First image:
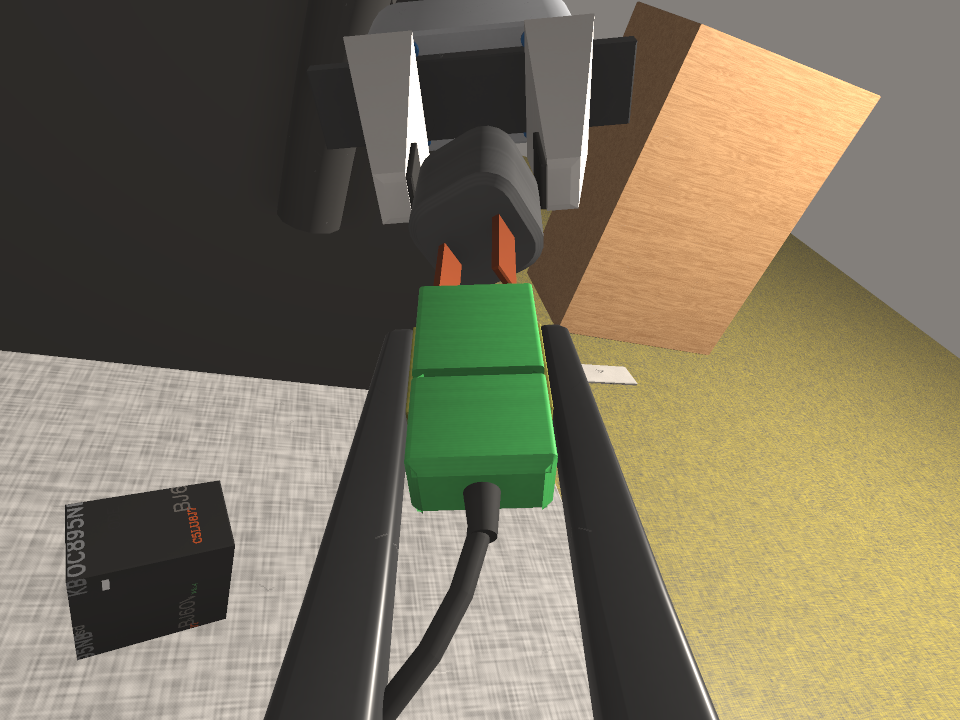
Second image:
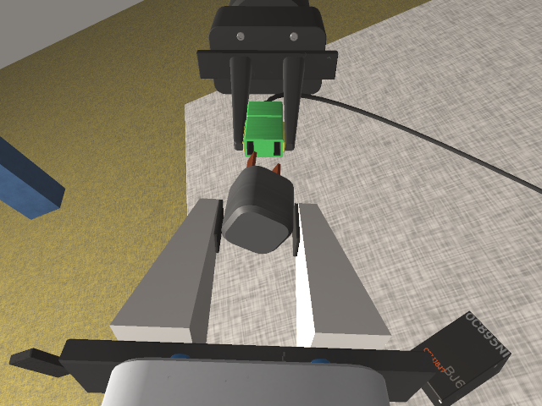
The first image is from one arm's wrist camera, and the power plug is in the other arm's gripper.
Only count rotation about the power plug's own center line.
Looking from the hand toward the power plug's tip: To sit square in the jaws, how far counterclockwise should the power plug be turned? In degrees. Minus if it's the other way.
27
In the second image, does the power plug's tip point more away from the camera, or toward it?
Away
